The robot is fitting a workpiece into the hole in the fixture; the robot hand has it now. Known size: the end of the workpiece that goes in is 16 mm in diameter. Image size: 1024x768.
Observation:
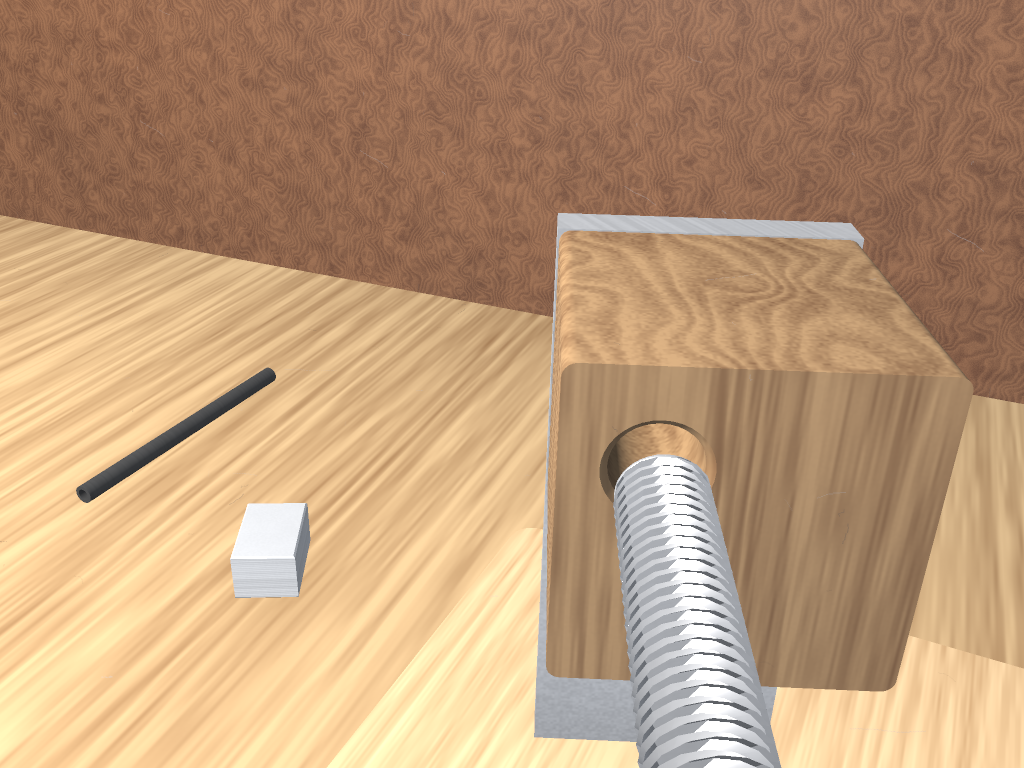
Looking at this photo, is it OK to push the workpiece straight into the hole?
Yes. It's lined up and straight, so slide it straight in.
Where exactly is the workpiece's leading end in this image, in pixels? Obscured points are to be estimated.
(661, 493)
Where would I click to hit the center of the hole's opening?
(657, 471)
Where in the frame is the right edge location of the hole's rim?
(707, 463)
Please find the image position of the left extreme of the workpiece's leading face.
(617, 500)
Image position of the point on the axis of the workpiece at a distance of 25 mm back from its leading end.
(679, 594)
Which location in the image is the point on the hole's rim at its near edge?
(650, 428)
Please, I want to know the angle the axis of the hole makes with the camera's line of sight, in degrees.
33
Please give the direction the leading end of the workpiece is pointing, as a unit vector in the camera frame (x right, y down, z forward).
[0.03, -0.47, 0.88]
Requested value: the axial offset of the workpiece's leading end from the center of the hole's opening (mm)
7
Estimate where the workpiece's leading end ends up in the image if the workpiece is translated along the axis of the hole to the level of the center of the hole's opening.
(657, 471)
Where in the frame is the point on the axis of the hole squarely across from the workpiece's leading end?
(661, 493)
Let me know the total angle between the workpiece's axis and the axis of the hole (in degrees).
1
